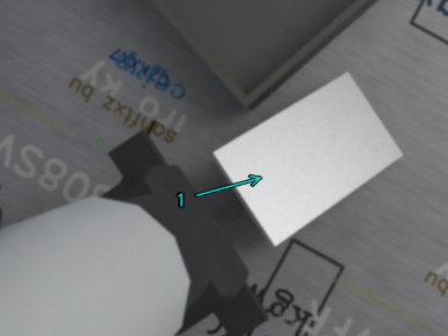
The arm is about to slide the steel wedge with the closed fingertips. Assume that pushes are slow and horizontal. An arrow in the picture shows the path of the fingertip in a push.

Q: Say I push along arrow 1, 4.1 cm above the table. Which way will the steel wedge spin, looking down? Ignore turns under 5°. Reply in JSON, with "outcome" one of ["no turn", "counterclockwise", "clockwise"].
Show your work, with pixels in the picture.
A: The push goes from (196, 195) to (260, 178).
In the picture, it goes mostly right.
The center of mass is at (294, 167). Projected to the push's height, it's at (290, 168).
The push's line passes through the center of mass.
Pushing right, through the center of mass, slides it with almost no turn.
Answer: {"outcome": "no turn"}
